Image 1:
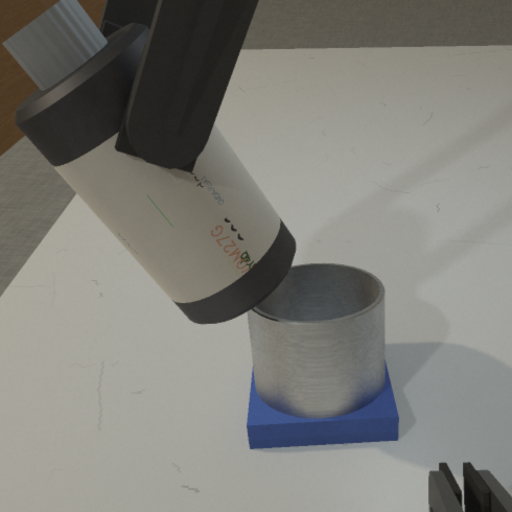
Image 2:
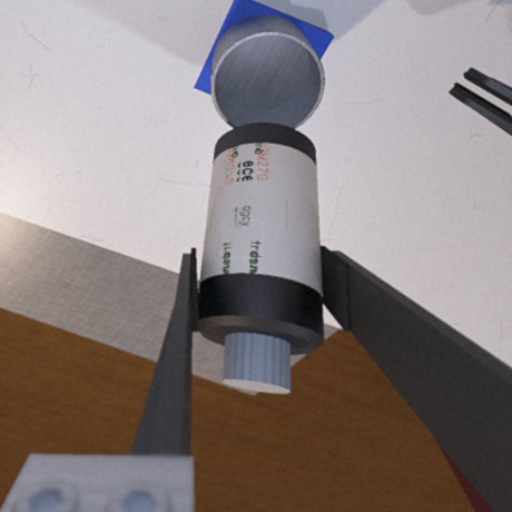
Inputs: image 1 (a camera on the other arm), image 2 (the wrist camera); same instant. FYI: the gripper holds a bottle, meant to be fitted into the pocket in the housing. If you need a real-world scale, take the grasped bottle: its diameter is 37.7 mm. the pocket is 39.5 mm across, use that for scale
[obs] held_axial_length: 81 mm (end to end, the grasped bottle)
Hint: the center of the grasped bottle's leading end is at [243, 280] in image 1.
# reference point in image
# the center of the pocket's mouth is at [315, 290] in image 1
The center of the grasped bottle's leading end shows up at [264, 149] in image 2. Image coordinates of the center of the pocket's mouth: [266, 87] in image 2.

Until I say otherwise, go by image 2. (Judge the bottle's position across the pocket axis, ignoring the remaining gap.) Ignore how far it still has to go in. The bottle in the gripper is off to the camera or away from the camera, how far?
Away from the camera, 21.4 mm.

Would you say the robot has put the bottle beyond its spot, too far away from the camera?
Yes

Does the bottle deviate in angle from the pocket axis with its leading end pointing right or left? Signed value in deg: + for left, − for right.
-10

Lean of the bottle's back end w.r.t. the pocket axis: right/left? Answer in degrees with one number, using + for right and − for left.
-10

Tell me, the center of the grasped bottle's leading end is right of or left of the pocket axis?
left

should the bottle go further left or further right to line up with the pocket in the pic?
further right

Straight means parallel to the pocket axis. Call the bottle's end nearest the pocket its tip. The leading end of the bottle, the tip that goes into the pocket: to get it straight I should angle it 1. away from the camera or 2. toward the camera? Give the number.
1

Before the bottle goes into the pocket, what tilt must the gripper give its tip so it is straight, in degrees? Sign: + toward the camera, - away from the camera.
-27°
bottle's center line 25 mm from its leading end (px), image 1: [190, 213]
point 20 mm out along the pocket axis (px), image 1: [311, 228]
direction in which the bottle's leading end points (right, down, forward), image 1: [0.50, 0.68, 0.53]
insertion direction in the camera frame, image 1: [0.05, 0.88, 0.46]
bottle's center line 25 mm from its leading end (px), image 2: [262, 207]
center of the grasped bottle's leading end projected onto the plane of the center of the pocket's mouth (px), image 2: [262, 139]
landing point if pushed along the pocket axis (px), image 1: [246, 307]
